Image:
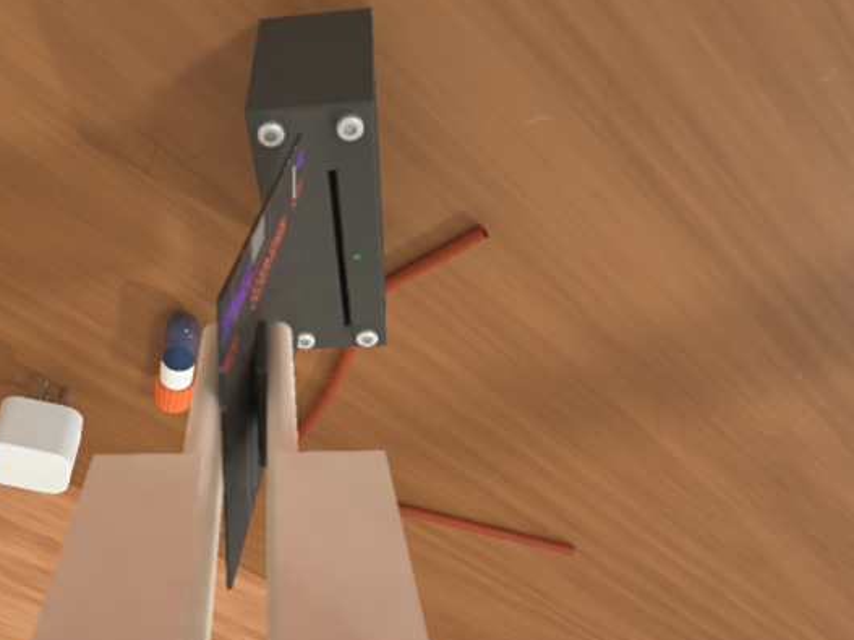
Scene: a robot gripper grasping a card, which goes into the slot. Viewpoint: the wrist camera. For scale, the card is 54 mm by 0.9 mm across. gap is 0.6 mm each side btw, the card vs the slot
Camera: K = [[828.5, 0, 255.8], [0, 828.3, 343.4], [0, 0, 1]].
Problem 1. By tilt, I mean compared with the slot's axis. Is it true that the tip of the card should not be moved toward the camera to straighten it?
No
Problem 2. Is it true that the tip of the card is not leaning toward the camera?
Yes
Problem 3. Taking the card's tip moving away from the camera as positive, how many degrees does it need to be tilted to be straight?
-19°
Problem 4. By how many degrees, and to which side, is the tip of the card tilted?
5° to the right
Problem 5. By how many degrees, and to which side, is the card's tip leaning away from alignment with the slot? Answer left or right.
5 degrees, right
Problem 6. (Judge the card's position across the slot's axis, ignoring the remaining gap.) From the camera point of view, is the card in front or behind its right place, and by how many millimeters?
In front, 16.1 mm
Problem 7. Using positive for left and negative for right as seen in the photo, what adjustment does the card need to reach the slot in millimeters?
-10.6 mm
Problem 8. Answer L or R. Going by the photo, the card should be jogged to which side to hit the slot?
R
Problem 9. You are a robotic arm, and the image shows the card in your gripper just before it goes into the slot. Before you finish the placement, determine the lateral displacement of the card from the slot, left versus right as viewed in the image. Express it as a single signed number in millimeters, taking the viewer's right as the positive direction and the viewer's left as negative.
-10.6 mm
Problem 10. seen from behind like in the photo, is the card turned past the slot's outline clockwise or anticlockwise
clockwise
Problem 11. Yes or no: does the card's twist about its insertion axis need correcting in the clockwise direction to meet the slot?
No
